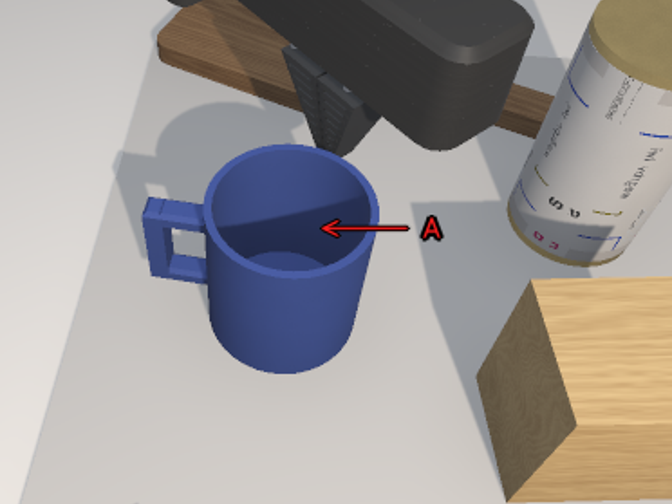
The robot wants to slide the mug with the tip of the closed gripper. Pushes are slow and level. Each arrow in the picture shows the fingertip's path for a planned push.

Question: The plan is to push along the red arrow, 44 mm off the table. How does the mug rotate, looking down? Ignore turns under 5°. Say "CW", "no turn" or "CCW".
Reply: CCW
